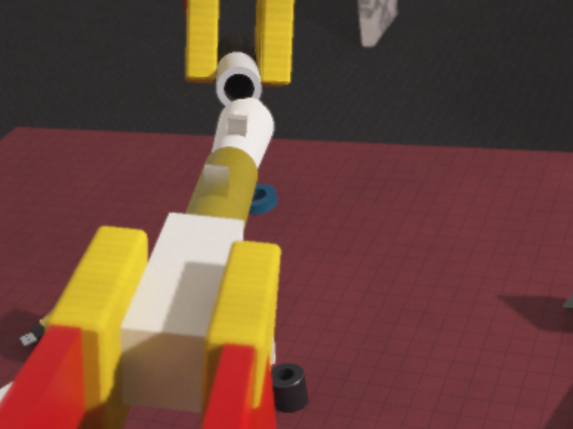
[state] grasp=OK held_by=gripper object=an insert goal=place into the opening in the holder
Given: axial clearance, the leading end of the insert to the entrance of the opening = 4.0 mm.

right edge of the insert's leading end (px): x=264, y=109
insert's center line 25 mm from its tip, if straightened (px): x=257, y=157

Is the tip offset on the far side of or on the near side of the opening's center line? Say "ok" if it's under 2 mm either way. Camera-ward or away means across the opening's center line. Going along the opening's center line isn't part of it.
far side
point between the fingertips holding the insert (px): x=187, y=303

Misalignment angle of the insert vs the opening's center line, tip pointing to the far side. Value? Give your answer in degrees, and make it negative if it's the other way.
+2
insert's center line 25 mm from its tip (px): x=236, y=155
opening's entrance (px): x=239, y=88
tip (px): x=250, y=110
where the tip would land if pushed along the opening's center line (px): x=250, y=104
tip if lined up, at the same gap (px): x=239, y=95
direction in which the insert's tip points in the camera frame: [0.06, -0.54, 0.84]

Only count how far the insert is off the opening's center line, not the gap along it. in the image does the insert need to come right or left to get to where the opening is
left

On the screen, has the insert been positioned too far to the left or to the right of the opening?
It has been positioned too far to the right.
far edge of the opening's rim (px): x=241, y=103
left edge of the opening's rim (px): x=223, y=90
